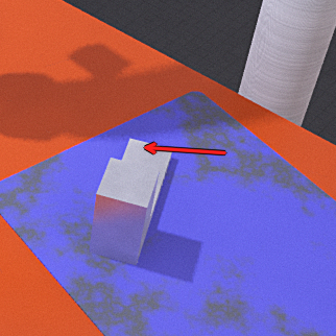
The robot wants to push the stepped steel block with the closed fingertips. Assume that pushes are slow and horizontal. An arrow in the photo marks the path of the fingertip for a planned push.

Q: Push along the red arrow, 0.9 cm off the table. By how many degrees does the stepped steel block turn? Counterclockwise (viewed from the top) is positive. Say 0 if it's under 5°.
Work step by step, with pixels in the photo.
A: The push goes from (224, 152) to (146, 147).
In the photo, it goes mostly left.
The center of mass is at (127, 203). Projected to the push's height, it's at (125, 218).
The push's line passes above the center of mass.
Pushing left, above the center of mass, turns it counterclockwise.
Answer: 13
